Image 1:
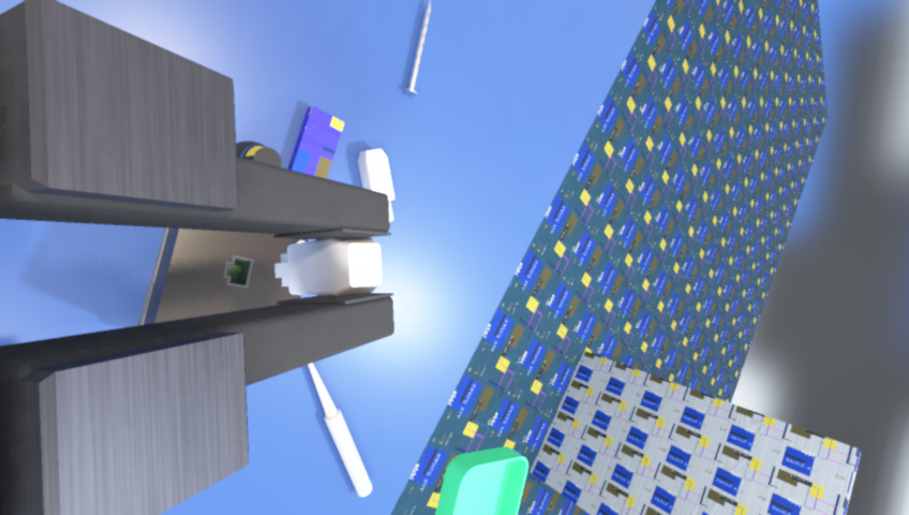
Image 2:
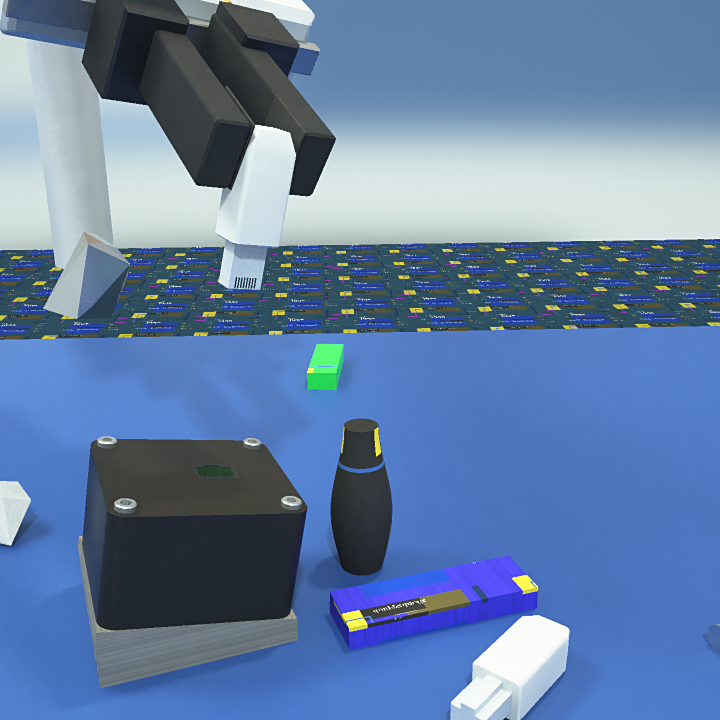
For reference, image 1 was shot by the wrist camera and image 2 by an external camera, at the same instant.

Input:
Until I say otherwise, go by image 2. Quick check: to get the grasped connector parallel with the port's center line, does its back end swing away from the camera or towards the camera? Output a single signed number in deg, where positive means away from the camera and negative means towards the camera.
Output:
2
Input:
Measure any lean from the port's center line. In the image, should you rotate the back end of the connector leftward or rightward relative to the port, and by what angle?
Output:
Leftward, 2°
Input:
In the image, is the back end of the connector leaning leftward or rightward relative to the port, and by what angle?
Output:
Rightward, 2°
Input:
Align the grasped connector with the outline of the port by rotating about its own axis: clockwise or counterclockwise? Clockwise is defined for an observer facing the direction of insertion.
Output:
clockwise
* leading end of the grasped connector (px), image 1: [290, 270]
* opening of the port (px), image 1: [240, 271]
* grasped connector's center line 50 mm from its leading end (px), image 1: [365, 264]
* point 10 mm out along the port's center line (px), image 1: [246, 271]
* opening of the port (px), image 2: [215, 472]
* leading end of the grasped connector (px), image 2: [239, 286]
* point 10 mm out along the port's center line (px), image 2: [218, 444]
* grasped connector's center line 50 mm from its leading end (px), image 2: [266, 128]
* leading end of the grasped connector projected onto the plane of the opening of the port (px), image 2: [215, 472]
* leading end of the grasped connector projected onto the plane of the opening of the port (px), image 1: [240, 271]
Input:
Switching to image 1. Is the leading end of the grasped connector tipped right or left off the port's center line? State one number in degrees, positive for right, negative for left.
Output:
-3
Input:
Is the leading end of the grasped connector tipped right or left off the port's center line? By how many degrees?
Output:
left, 3°
